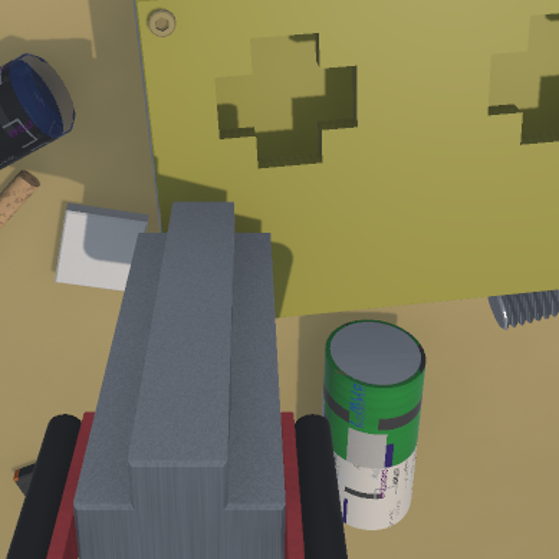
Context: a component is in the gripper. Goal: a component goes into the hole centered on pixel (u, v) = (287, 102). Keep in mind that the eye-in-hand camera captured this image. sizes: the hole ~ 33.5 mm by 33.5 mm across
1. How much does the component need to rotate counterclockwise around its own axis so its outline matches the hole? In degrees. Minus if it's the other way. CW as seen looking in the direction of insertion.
3.4
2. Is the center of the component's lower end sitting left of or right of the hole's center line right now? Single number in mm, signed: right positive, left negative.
-26
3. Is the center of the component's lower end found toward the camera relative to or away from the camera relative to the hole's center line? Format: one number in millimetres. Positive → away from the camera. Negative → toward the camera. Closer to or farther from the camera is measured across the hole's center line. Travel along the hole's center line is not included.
37
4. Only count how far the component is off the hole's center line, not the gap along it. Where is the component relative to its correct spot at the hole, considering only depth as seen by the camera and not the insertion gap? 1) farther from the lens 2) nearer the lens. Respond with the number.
1
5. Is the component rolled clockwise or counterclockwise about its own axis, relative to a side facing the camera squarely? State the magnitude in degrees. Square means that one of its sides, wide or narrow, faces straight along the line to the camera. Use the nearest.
counterclockwise, 5.3 degrees
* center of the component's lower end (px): (205, 257)
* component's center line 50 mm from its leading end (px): (191, 413)
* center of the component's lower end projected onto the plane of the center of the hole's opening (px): (204, 250)
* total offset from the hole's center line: 45 mm
